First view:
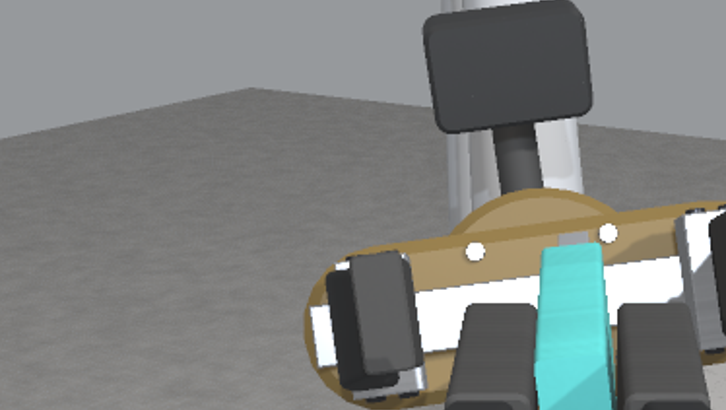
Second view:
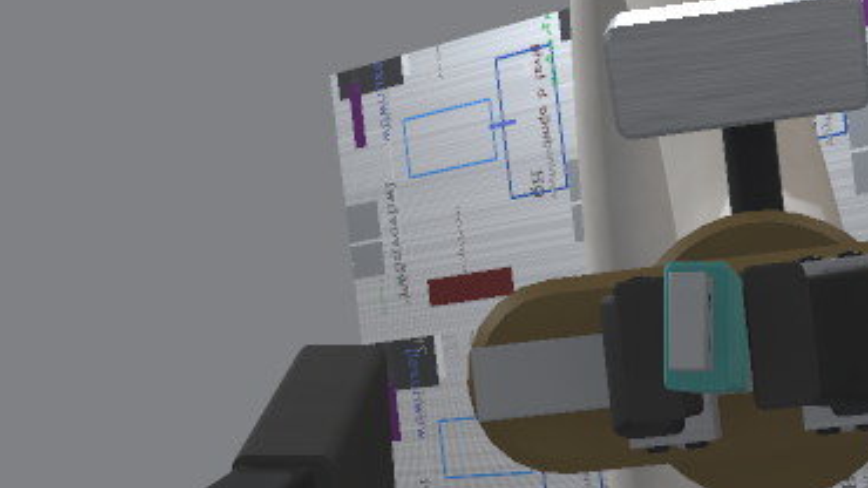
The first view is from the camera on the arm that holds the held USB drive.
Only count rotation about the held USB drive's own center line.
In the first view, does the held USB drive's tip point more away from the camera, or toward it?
Away
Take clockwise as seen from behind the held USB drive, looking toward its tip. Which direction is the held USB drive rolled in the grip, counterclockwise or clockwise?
Counterclockwise
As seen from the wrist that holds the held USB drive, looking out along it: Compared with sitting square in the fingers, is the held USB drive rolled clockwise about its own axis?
No
